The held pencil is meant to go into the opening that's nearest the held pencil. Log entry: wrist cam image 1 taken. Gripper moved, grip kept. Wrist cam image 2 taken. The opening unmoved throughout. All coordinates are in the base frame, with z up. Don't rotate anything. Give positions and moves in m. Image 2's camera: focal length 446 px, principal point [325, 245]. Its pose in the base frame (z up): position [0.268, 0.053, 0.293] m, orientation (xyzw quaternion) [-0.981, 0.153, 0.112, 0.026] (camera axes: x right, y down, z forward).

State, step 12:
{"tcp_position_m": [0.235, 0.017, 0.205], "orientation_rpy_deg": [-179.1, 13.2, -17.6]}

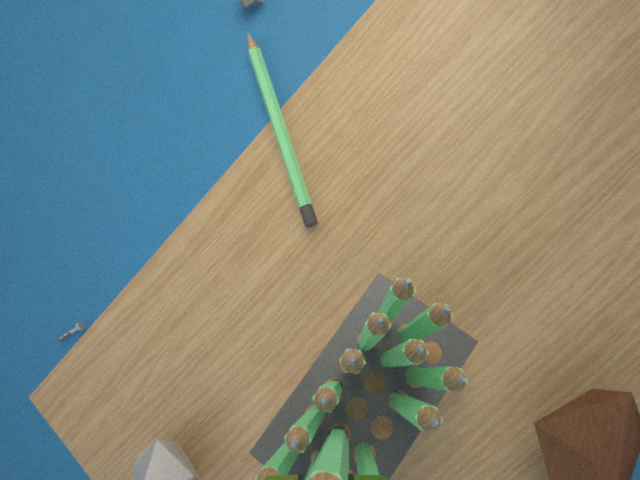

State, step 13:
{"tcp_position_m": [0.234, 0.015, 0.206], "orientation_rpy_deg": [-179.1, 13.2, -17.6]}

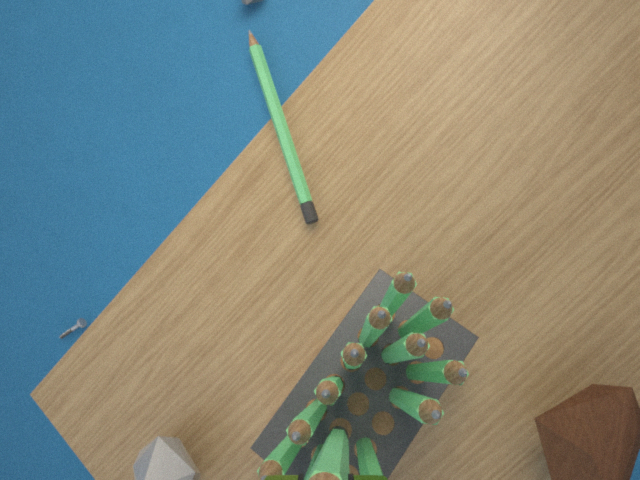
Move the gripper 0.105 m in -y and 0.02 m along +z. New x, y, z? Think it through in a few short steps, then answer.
Now at [0.234, 0.015, 0.206]
Move by [0.000, -0.105, 0.020]
x: 0.234 + 0.000 = 0.234
y: 0.015 - 0.105 = -0.090
z: 0.206 + 0.020 = 0.226
So: [0.234, -0.090, 0.226]

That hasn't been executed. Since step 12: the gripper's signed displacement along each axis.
[-0.001, -0.002, 0.001]

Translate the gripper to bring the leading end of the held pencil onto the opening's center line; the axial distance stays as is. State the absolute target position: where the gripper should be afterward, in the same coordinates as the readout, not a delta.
[0.235, 0.014, 0.206]
